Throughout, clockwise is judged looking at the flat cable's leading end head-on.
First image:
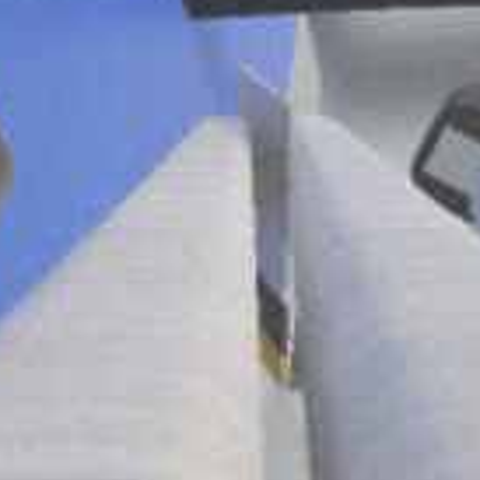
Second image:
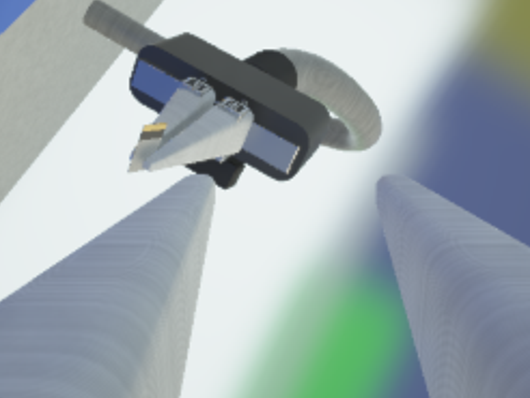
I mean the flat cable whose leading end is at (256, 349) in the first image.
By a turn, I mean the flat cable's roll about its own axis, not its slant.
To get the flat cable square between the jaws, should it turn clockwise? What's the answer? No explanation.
No
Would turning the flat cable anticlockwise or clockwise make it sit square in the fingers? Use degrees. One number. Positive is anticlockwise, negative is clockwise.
17
